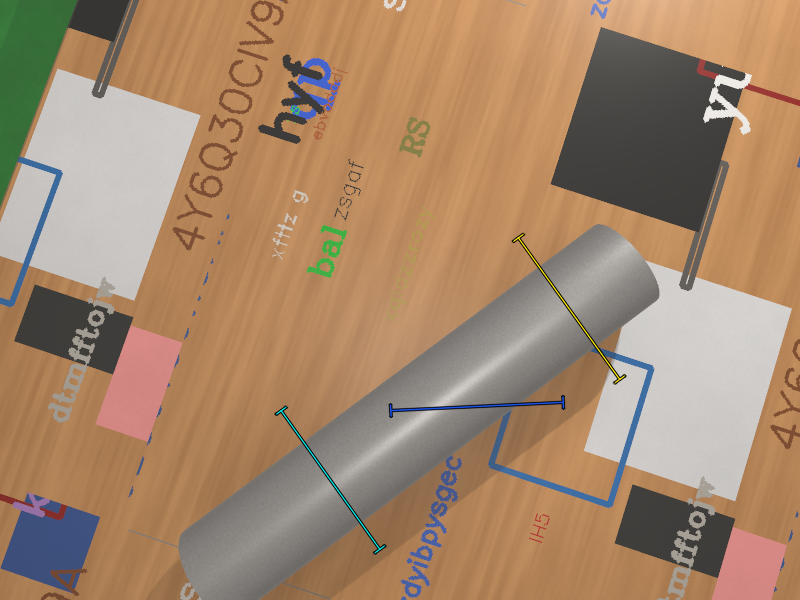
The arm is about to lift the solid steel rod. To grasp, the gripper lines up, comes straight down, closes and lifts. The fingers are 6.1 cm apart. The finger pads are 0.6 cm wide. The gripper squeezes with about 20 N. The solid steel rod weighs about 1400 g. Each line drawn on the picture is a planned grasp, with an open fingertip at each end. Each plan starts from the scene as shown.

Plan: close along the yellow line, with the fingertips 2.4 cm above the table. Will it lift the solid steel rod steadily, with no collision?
No.

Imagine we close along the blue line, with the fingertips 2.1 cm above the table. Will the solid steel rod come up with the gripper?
No

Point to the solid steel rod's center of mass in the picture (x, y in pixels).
[420, 415]
